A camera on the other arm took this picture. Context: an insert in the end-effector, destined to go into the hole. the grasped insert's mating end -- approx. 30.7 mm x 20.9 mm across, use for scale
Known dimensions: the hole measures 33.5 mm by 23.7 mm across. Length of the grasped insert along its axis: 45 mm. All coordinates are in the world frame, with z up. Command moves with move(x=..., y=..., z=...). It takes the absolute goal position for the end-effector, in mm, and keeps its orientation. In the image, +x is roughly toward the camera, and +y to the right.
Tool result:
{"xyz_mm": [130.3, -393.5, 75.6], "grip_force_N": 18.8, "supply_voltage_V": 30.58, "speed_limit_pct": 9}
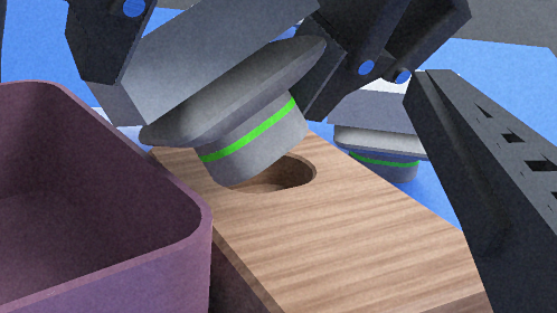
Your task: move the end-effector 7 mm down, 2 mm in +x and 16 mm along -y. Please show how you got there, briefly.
Now at [130.3, -393.5, 75.6]
Move by [2.0, -16.0, -7.0]
x: 130.3 + 2.0 = 132.3
y: -393.5 - 16.0 = -409.5
z: 75.6 - 7.0 = 68.6
Final answer: move(x=132.3, y=-409.5, z=68.6)
